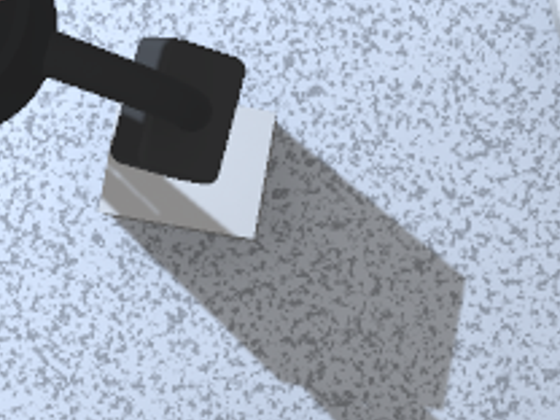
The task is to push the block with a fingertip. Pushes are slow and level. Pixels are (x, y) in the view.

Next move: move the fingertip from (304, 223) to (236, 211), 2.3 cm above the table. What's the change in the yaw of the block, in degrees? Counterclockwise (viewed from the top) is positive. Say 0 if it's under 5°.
-9
